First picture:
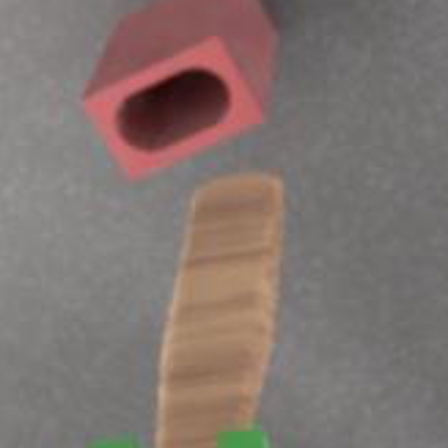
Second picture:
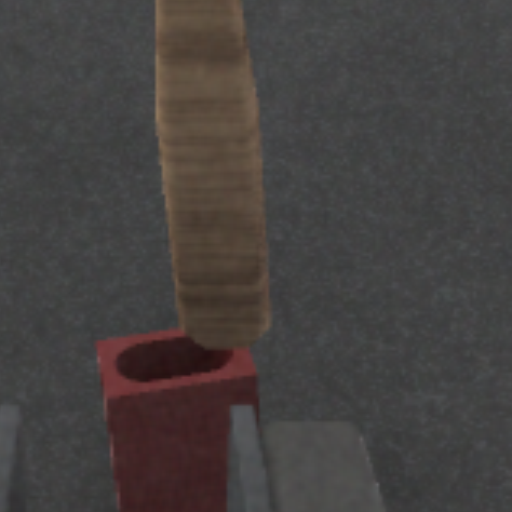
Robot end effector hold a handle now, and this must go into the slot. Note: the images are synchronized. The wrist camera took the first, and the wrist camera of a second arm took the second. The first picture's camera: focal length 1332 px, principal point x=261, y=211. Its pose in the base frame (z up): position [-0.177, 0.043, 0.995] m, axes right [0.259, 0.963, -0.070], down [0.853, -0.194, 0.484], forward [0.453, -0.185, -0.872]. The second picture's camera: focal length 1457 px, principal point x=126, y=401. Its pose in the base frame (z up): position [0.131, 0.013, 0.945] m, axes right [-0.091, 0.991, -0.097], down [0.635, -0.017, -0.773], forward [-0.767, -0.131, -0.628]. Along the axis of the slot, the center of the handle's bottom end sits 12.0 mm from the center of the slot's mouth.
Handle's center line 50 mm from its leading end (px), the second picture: x=205, y=94
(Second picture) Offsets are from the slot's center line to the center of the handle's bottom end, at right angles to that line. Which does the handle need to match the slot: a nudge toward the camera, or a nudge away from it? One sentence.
It needs a nudge away from the camera.
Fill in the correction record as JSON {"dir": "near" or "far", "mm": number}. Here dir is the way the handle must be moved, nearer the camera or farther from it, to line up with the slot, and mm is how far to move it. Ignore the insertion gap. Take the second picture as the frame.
{"dir": "far", "mm": 12.3}
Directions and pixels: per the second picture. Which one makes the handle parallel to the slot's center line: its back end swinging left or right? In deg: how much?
Right, 1°
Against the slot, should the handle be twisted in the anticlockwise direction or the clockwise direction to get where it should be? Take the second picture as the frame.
anticlockwise
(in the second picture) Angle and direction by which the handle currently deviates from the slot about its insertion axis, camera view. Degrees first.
15° clockwise
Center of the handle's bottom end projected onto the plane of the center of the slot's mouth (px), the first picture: x=246, y=152
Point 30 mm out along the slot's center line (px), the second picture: x=161, y=222
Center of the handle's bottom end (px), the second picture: x=226, y=341
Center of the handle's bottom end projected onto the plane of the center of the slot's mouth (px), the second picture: x=229, y=393
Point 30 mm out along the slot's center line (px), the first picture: x=148, y=188
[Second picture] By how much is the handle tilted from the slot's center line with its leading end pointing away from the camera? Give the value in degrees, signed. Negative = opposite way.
3
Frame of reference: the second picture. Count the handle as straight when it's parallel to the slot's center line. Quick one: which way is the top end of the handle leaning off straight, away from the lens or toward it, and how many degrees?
Toward the lens, 3°
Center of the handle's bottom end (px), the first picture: x=241, y=183
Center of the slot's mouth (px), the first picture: x=172, y=110
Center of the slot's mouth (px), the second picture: x=174, y=357
